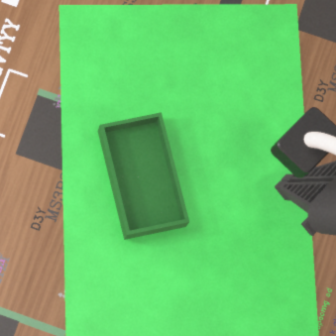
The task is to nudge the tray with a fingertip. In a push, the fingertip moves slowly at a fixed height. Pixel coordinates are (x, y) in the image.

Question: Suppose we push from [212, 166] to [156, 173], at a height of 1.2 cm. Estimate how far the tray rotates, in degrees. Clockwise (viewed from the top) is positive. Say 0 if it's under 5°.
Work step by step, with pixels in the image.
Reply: In the image, it goes mostly left.
The center of mass is at [142, 176].
The push's line passes through the center of mass.
Pushing left, through the center of mass, slides it with almost no turn.
Answer: 0
